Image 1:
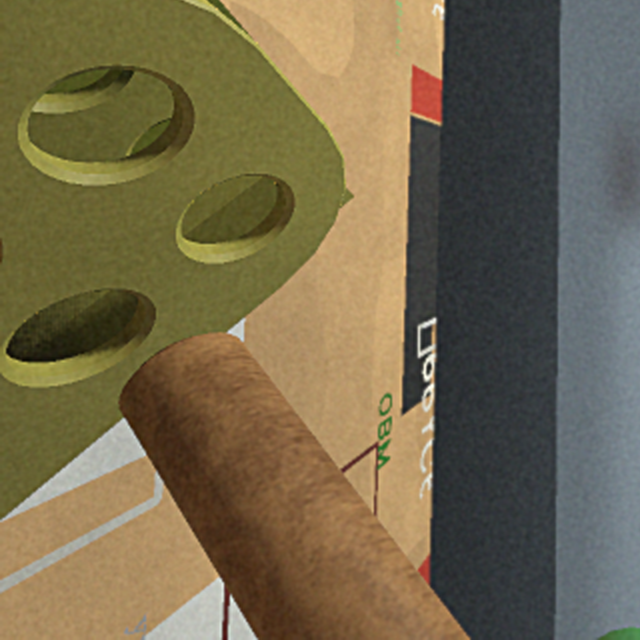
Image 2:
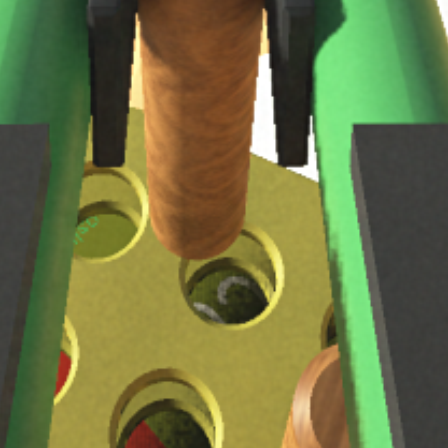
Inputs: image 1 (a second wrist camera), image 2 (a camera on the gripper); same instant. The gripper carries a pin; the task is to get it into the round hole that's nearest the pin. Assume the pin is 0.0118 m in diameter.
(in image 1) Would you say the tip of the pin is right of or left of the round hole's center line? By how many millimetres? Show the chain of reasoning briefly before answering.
Leading end at [180, 367], round hole at [83, 337]
Gap along the axis ≈ 11.3 mm
Pushed straight in, it lands at [138, 305]
Its miss has a component of 64.2 px right
Scale that way ≈ 11.67 px/mm
Offset = 64.2 / 11.67 = 5.5 mm
=> right, 5.5 mm

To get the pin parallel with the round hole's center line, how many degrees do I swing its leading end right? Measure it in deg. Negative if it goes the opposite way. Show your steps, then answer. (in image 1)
Leading end at [180, 367]
30 mm back along its center line: [328, 584]
If it were straight, that would be at [325, 585]
The difference has a component of 3.3 px right
At about 14.45 px/mm, that's 3.3 / 14.45 = 0.2 mm
Its rear end leans asin(0.2 / 30) = 0° that way
=> 0

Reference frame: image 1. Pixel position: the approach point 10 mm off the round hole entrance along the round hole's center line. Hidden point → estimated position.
[118, 397]

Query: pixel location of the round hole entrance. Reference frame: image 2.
[231, 272]

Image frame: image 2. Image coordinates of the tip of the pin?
[197, 214]

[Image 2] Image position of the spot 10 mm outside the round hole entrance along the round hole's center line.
[233, 246]

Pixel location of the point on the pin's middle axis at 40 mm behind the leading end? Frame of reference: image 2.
[200, 62]

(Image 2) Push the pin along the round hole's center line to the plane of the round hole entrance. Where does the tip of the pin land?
[197, 245]
